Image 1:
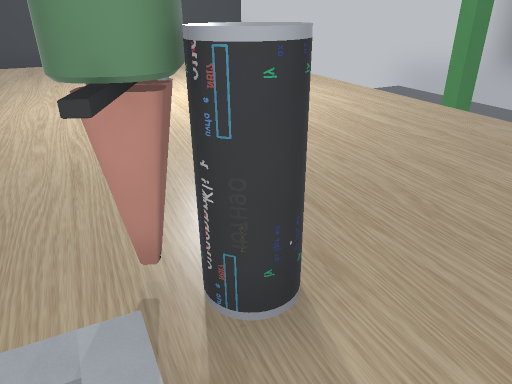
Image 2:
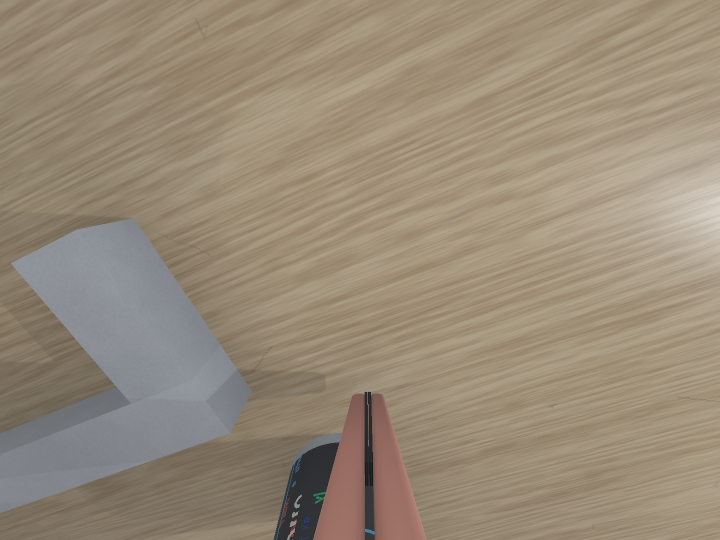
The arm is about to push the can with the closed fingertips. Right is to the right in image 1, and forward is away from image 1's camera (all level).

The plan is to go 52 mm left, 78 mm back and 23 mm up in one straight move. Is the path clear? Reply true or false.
true
